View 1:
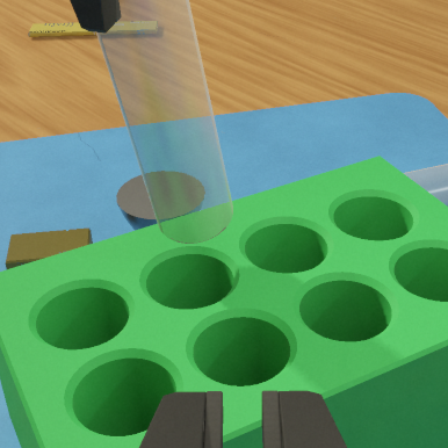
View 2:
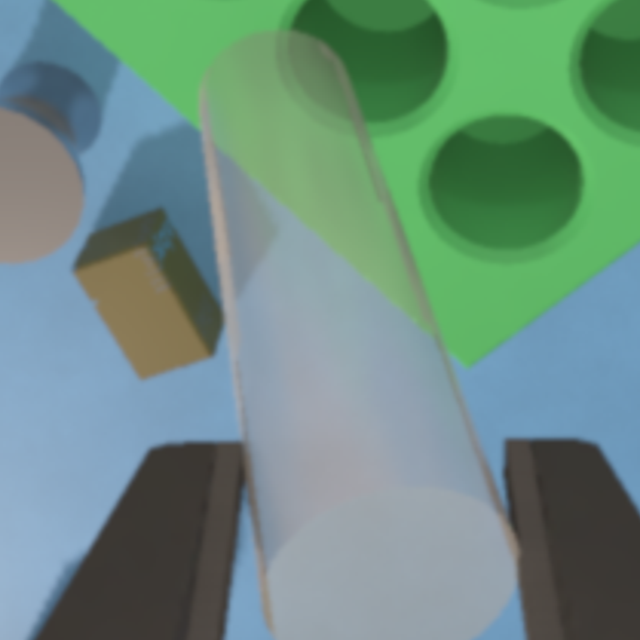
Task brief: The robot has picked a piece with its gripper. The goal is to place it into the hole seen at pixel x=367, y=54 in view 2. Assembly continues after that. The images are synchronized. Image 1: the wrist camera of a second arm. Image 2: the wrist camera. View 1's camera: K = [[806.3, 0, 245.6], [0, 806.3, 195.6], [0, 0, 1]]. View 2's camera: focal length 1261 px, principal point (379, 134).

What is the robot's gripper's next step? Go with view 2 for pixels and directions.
Tilt the piece's rear end 15 deg to the left, pivoting on its tip. Move the piece 10.9 mm to the right and 4.9 mm nearer to the camera. Then guide it straight in.
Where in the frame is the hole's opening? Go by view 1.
(189, 276)
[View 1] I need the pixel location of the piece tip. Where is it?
(195, 216)
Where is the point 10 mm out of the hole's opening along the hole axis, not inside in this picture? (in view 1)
(187, 246)
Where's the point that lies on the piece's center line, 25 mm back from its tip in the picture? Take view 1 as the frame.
(178, 149)
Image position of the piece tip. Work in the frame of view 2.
(274, 96)
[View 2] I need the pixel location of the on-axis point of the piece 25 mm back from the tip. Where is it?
(297, 191)
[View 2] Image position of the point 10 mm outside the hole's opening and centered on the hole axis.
(361, 83)
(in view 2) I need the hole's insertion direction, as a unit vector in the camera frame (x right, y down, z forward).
[0.07, -0.45, 0.89]
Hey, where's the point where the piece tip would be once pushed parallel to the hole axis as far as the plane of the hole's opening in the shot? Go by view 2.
(285, 64)
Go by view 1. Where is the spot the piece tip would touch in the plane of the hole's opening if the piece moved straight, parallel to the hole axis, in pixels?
(197, 249)
